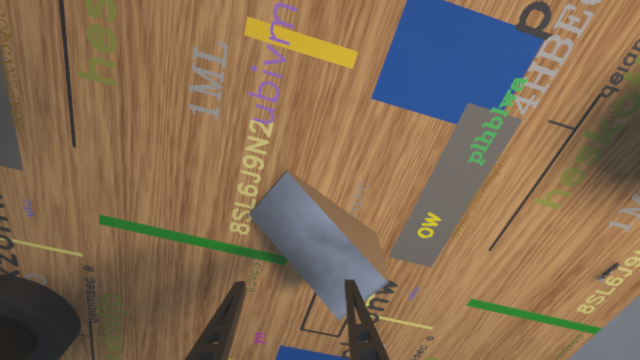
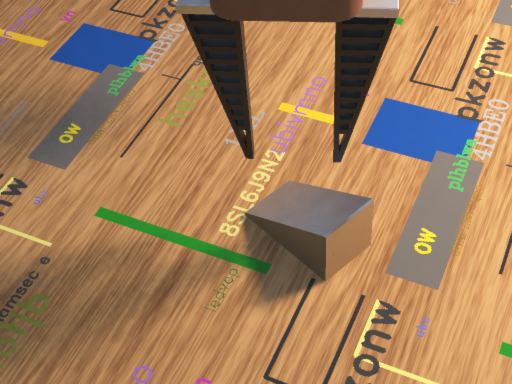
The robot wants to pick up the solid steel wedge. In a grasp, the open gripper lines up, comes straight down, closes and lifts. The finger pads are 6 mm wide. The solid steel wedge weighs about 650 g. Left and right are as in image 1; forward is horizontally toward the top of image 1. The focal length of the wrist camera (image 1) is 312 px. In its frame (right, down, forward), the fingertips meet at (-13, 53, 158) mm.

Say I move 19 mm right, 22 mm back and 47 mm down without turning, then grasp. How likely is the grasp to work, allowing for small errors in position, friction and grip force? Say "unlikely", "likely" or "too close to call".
unlikely
